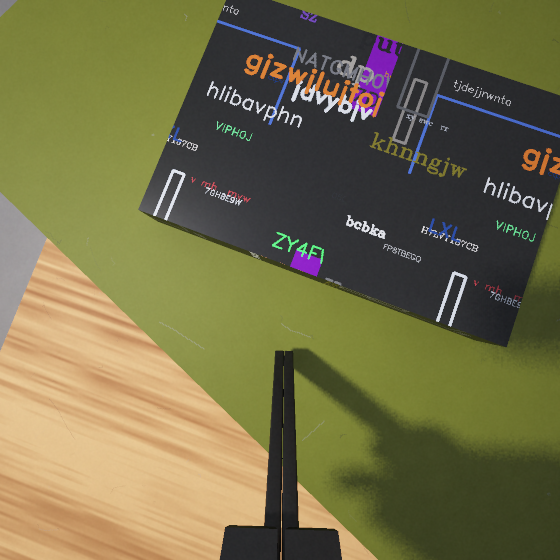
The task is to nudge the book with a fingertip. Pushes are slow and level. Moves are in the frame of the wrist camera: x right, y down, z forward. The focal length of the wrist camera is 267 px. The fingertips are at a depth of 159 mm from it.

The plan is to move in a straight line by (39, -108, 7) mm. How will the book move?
It slides along with almost no turn.

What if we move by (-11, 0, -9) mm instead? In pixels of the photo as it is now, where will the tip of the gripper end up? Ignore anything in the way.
(264, 361)

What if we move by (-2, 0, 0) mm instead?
(281, 357)

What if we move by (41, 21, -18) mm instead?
(362, 406)

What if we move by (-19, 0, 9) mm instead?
(252, 353)
